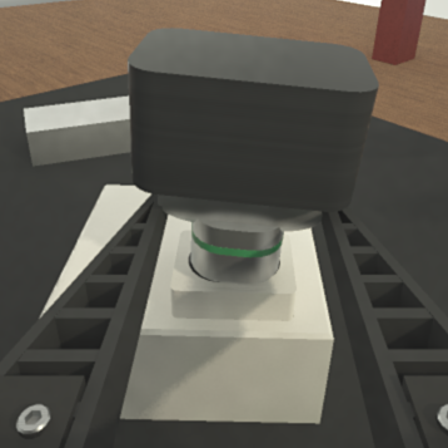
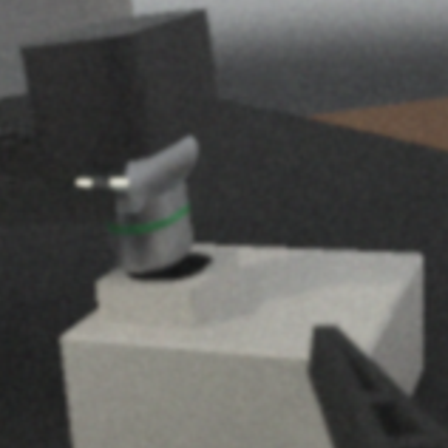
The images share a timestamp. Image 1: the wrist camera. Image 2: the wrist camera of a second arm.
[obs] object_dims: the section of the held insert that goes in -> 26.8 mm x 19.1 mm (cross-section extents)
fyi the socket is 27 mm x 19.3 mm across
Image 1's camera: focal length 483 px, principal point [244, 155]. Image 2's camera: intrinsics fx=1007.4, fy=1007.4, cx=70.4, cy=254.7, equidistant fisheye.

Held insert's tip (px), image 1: [234, 261]
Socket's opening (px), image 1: [234, 259]
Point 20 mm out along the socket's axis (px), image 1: [236, 205]
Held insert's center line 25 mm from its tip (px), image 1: [241, 193]
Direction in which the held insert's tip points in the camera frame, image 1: [-0.08, 0.86, 0.50]
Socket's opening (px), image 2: [170, 266]
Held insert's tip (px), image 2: [154, 256]
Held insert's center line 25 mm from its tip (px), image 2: [141, 169]
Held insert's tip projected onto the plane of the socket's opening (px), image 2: [155, 265]
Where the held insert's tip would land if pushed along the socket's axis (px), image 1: [234, 268]
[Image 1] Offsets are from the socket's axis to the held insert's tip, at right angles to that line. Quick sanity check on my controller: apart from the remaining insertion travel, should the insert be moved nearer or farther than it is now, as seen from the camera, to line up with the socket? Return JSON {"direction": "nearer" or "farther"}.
{"direction": "farther"}
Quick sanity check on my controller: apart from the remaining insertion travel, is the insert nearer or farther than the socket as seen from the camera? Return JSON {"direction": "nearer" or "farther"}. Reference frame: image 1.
{"direction": "nearer"}
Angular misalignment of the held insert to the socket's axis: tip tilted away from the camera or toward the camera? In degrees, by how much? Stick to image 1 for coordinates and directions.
Away, 2.8°
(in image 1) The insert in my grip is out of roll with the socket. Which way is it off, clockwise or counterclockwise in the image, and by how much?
Clockwise, by 2.9°.
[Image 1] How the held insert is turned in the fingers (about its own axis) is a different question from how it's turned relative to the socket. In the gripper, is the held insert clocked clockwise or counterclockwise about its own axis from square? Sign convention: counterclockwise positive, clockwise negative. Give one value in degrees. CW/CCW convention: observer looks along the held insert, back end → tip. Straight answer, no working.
-3.1
